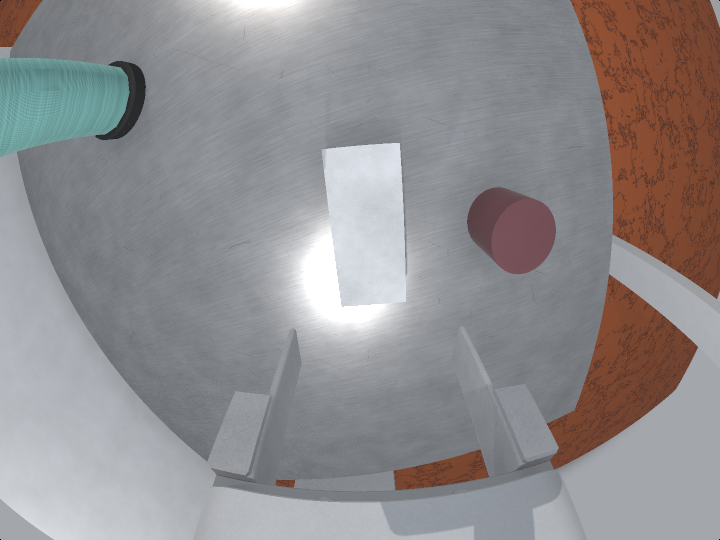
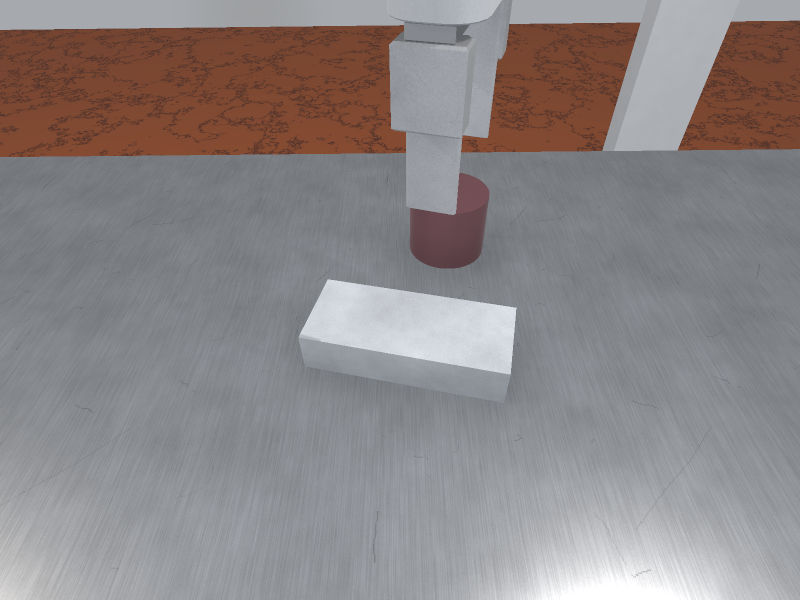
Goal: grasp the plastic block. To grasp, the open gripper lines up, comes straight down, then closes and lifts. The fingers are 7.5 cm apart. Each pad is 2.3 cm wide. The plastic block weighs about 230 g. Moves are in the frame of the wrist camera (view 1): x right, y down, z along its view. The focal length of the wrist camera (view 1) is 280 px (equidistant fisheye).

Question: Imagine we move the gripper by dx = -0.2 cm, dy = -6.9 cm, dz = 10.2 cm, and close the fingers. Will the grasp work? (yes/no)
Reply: yes

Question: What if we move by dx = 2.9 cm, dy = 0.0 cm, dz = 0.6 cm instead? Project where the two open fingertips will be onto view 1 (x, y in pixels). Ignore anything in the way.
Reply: [359, 345] and [499, 338]

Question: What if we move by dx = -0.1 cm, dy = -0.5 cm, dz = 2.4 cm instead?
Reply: [305, 326] and [439, 325]

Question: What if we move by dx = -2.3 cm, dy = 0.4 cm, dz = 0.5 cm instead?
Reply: [259, 349] and [407, 352]

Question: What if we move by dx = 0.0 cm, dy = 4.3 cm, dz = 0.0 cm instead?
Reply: [303, 424] and [447, 421]

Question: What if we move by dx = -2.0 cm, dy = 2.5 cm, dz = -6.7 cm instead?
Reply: [199, 470] and [450, 485]

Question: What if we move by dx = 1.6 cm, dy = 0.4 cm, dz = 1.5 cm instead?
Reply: [335, 347] and [473, 342]

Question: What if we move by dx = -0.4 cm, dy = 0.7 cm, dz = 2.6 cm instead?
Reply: [301, 345] and [432, 344]

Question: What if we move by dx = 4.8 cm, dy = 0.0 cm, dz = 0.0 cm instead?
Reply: [401, 348] and [535, 337]
